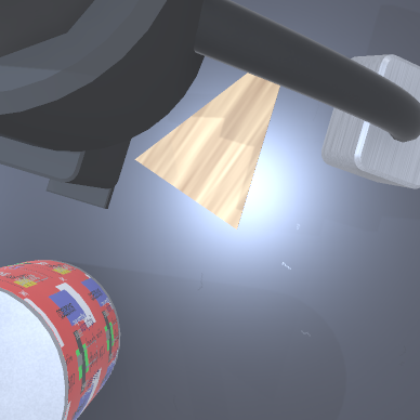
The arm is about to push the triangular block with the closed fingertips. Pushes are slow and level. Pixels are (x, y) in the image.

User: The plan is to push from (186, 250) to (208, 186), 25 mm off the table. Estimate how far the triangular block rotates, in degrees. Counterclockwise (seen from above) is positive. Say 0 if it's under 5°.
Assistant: 0
